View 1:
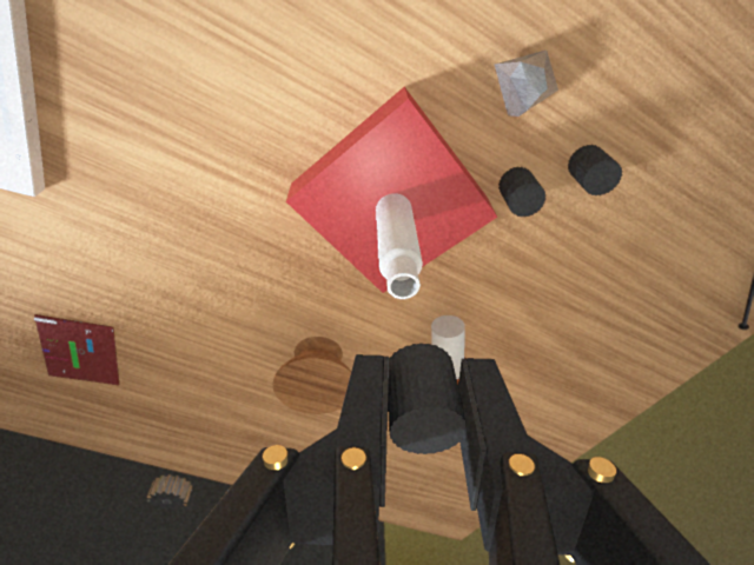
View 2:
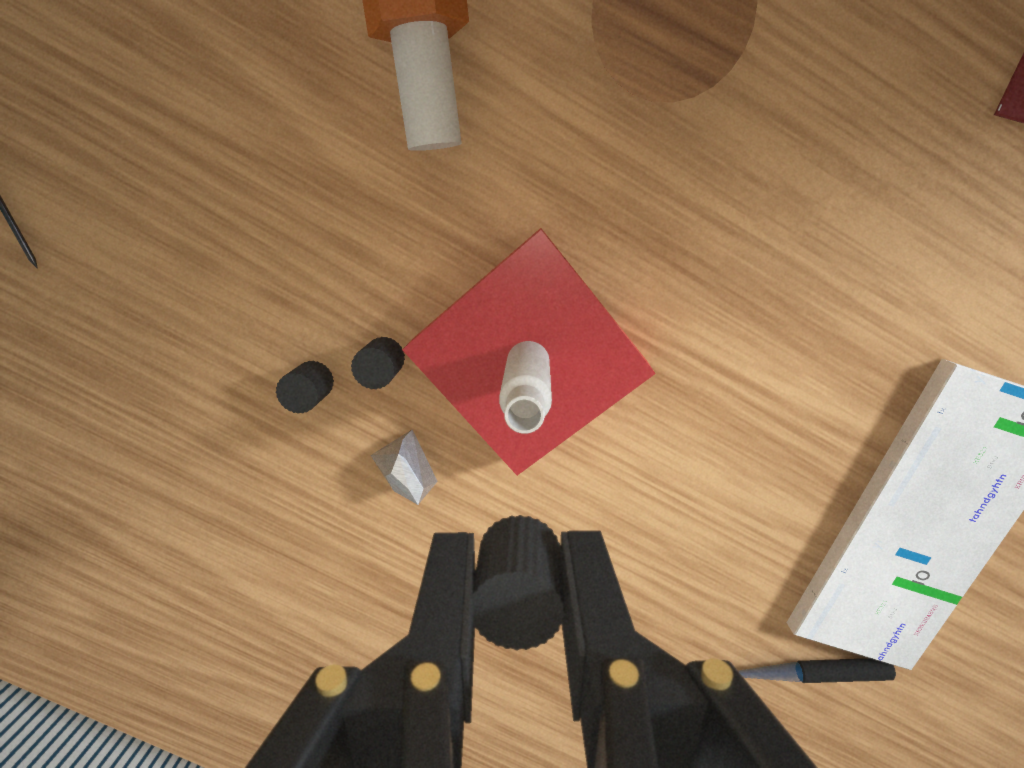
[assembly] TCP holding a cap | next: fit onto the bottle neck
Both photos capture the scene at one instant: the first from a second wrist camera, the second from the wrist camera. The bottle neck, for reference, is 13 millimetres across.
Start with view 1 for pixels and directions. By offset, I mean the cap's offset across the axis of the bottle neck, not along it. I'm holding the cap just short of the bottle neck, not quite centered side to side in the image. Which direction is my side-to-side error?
Rightward.
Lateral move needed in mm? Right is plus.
-1.5 mm
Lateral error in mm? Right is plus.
1.5 mm
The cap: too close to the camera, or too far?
Too close
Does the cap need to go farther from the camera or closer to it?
Farther from the camera, by 13.3 mm.
